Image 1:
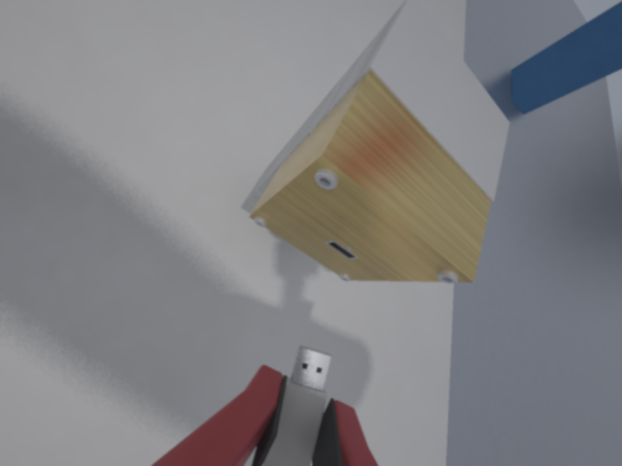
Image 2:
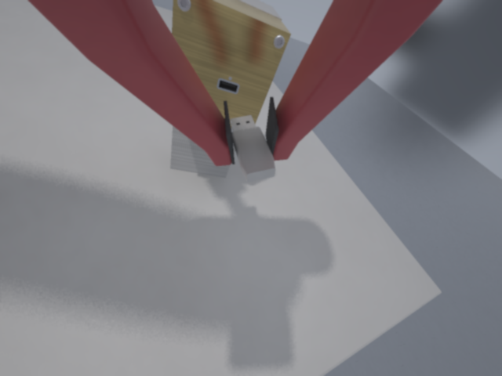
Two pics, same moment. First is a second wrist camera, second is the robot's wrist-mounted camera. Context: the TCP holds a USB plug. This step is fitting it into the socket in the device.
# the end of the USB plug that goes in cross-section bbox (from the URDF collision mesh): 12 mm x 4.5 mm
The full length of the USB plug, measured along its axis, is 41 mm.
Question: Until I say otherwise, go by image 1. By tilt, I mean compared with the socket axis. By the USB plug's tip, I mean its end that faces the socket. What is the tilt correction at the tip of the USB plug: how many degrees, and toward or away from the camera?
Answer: 7° away from the camera
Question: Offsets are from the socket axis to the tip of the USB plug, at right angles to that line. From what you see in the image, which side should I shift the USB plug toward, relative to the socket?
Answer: The left
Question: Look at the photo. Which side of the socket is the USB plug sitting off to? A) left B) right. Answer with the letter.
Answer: B
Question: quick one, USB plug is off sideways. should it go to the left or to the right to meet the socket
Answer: to the left
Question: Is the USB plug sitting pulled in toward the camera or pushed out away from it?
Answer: Pushed out away from the camera, 2.5 mm.
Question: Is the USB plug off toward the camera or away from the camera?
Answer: away from the camera
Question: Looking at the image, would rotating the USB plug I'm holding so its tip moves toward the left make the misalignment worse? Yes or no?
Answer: Yes
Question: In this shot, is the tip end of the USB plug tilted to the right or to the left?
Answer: It's tilted to the left.
